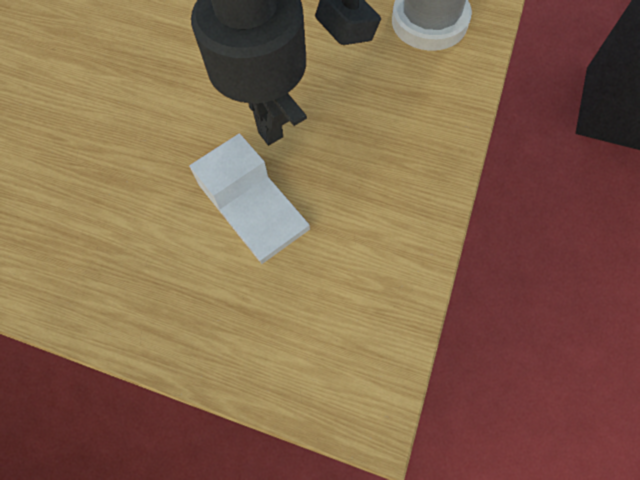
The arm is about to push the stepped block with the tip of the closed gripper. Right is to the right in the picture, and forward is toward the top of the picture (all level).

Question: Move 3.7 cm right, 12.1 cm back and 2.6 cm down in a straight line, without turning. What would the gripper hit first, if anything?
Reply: The stepped block
